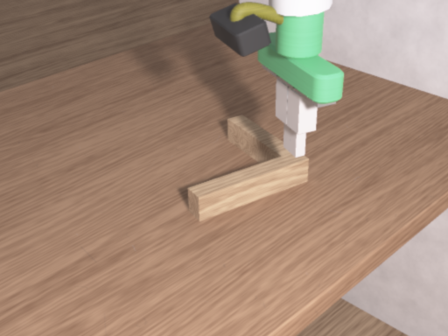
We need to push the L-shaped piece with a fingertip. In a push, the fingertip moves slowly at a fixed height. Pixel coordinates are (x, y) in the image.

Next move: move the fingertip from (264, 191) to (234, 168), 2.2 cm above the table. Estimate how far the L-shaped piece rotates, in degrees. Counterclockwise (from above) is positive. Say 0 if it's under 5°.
-22
